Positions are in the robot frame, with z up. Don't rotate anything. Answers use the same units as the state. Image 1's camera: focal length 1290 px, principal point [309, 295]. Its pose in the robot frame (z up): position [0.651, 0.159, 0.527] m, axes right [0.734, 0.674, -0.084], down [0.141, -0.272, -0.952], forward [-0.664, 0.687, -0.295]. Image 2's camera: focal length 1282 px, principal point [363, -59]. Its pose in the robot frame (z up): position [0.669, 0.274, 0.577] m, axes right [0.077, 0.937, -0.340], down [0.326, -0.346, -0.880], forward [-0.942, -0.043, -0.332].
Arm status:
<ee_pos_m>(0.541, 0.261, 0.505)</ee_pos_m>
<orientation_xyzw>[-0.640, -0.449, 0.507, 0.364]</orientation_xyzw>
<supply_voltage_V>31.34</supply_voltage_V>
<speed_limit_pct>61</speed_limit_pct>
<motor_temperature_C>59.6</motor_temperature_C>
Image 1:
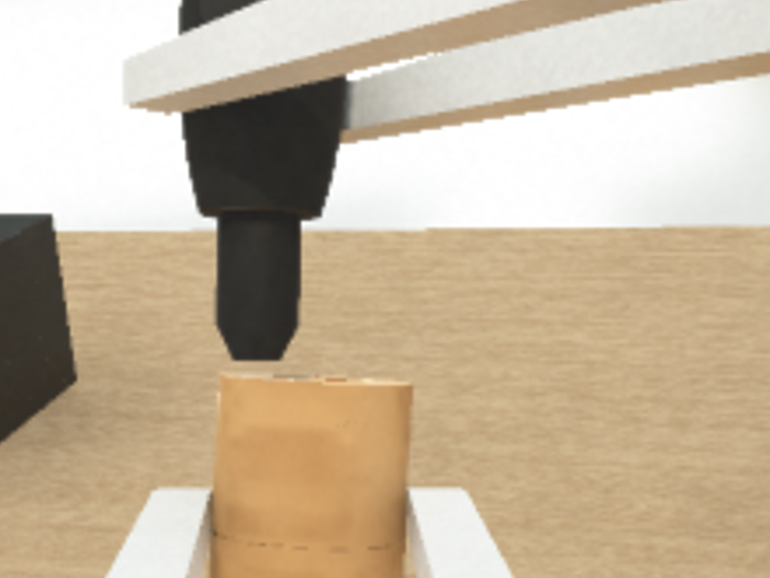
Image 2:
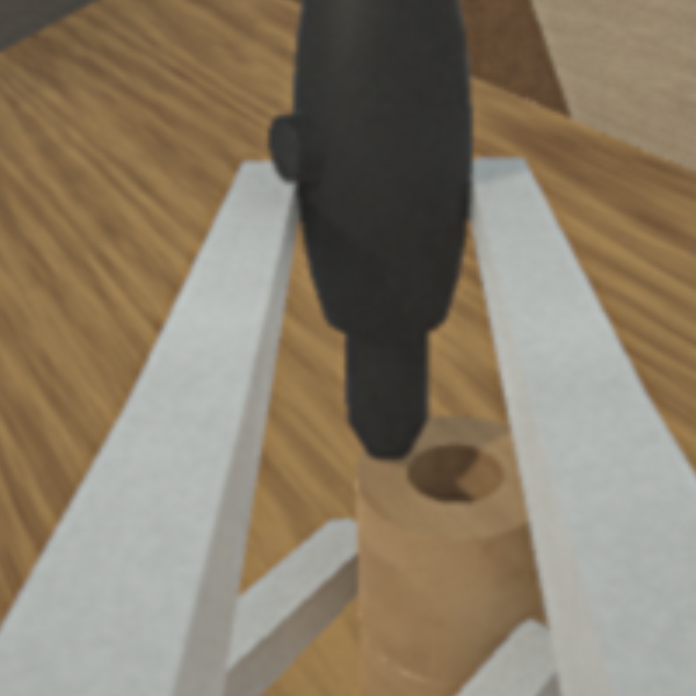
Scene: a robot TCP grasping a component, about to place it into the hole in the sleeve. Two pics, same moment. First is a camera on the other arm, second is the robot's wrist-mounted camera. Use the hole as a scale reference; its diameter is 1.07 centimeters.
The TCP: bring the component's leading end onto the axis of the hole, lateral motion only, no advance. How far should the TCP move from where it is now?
(0.003, 0.007, -0.002)
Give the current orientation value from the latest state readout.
[-0.640, -0.449, 0.507, 0.364]
